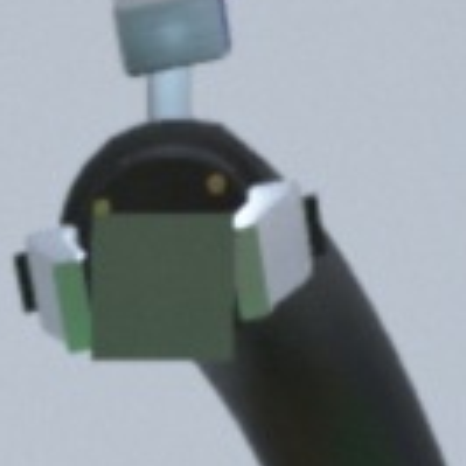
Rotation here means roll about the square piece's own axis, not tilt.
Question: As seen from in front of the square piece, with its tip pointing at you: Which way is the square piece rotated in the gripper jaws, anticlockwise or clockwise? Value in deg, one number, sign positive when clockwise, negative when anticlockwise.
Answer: 11

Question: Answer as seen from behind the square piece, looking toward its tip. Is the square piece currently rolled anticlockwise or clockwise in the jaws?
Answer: Anticlockwise

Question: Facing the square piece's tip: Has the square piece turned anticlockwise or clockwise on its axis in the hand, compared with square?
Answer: Clockwise
